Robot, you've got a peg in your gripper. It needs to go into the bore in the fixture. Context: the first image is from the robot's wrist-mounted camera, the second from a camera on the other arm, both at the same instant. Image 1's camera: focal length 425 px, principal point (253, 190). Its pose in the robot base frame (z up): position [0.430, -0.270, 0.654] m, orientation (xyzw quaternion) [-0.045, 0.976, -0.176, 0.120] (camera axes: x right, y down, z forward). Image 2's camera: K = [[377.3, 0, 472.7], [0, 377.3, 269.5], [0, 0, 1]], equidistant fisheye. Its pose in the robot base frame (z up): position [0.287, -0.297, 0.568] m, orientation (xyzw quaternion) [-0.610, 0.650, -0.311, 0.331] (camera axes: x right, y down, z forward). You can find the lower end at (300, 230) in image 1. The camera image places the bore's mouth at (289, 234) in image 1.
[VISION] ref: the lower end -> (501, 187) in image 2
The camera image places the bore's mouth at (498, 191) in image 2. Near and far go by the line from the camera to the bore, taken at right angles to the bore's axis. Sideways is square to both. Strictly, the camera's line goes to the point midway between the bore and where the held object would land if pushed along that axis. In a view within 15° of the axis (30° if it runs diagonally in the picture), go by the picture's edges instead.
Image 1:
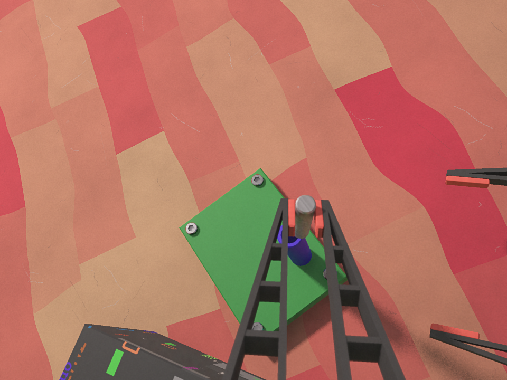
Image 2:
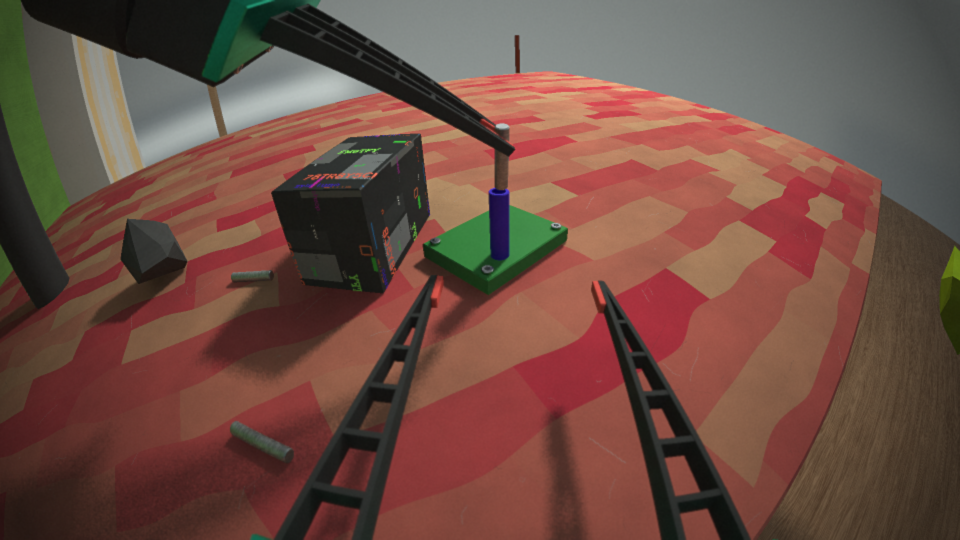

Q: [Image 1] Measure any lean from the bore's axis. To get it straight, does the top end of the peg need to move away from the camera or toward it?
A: Away
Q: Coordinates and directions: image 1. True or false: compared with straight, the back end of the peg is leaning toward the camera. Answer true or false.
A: true
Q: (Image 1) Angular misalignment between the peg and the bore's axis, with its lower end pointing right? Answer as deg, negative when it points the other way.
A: -8.7
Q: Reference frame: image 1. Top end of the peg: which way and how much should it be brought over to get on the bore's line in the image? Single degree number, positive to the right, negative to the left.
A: -8.7°
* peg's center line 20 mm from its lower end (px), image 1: (303, 215)
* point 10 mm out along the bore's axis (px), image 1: (285, 227)
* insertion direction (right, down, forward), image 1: [0.22, 0.35, 0.91]
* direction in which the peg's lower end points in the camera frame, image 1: [0.05, 0.36, 0.93]
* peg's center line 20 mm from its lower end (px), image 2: (501, 149)
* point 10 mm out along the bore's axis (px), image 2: (498, 172)
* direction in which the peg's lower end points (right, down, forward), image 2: [0.03, 0.70, 0.71]
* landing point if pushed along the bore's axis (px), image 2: (501, 195)
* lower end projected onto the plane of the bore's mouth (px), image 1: (302, 233)
